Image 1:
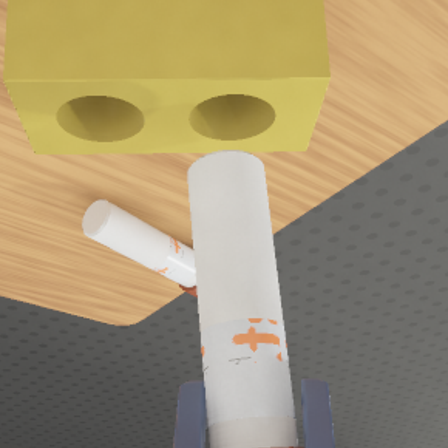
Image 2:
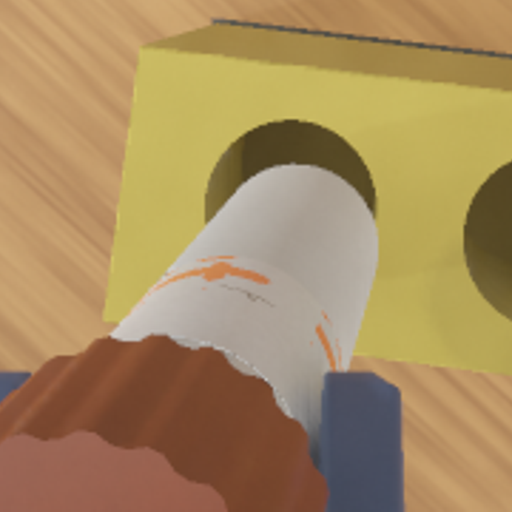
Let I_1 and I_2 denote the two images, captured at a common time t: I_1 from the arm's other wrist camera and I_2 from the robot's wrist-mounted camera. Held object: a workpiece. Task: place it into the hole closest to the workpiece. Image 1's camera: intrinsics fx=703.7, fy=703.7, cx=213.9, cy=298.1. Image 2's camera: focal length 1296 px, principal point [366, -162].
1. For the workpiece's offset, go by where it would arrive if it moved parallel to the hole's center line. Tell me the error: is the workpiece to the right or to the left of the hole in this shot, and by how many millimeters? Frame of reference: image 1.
To the left, 2 millimeters
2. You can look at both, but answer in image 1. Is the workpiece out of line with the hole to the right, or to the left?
left
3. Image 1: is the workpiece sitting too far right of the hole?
no
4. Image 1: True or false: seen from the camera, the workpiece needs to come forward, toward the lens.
False
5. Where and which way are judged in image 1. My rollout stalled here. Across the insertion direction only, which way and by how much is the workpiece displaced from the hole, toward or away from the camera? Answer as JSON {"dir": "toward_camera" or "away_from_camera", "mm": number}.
{"dir": "toward_camera", "mm": 1}
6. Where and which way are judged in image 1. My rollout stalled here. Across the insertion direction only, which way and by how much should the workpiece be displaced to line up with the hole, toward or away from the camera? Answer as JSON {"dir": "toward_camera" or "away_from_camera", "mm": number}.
{"dir": "away_from_camera", "mm": 1}
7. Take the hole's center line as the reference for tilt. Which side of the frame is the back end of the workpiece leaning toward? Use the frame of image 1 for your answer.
Right
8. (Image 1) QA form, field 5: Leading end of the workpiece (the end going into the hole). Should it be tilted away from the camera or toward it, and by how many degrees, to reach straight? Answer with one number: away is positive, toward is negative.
-2°
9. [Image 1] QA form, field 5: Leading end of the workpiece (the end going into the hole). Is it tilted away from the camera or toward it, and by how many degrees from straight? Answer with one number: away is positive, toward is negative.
2°
